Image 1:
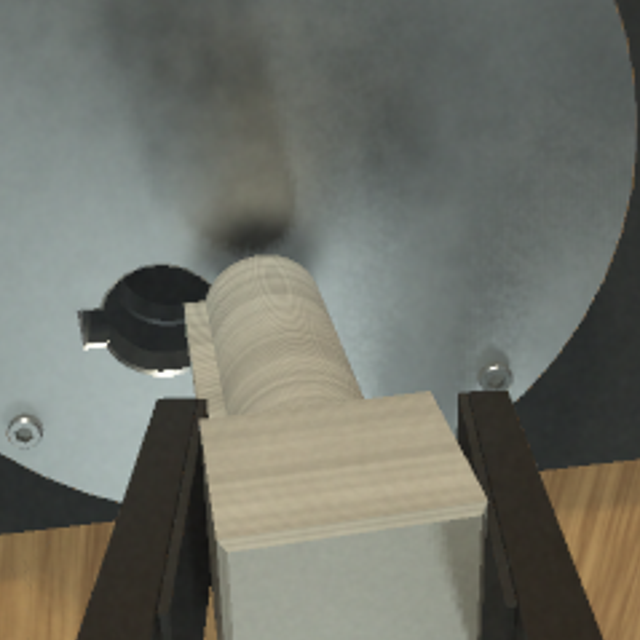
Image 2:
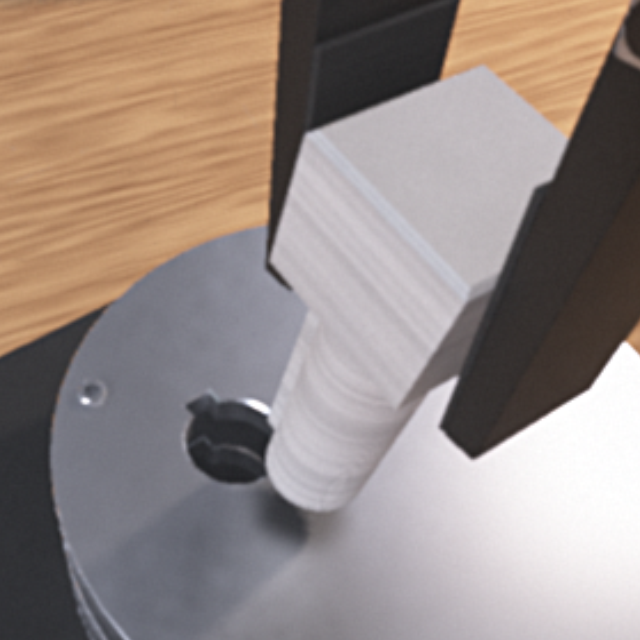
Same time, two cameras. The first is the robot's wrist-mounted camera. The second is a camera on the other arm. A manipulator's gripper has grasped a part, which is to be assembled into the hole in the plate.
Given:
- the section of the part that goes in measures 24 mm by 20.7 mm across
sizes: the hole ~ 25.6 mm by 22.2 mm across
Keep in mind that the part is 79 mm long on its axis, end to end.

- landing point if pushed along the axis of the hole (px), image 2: [307, 488]
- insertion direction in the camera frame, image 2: [-0.02, 0.54, 0.84]
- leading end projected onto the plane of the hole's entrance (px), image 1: [261, 284]
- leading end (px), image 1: [262, 307]

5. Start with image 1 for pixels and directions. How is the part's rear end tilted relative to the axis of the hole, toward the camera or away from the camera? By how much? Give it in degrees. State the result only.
toward, 1°

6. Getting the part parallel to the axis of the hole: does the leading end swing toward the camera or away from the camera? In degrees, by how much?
toward, 1°
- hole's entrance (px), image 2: [234, 439]

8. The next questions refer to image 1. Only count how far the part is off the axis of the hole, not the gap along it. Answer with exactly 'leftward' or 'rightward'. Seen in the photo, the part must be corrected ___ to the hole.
leftward

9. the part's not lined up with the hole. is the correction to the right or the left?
to the left
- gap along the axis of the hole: 9 mm
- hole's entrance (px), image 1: [162, 321]
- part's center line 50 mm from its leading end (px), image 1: [312, 477]
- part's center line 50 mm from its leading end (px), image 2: [396, 315]
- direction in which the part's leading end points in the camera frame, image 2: [-0.07, 0.46, 0.88]
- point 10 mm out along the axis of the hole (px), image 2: [239, 413]

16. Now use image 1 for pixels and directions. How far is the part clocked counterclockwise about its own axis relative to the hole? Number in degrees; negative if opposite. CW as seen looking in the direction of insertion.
-3

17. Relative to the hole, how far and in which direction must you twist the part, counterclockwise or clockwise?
Twist it 3° counterclockwise.
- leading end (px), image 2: [315, 465]
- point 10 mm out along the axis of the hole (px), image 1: [159, 348]

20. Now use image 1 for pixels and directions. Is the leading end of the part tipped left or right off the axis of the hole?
left

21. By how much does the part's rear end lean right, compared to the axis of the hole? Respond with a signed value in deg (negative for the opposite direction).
6

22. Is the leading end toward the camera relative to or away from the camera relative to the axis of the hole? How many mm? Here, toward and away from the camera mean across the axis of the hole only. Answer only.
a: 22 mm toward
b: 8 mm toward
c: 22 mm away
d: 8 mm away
b

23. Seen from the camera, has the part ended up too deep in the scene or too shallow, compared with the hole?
Too shallow

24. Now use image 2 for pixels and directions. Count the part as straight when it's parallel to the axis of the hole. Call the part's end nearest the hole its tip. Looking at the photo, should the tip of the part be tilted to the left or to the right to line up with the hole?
To the right.

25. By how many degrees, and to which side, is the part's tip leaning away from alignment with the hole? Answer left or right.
4 degrees, left
